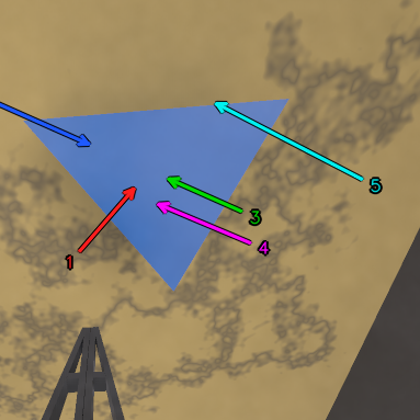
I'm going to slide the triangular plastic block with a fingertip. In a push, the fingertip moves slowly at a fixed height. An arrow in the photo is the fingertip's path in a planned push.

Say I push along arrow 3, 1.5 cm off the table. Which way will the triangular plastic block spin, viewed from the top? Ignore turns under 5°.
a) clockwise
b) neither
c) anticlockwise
b
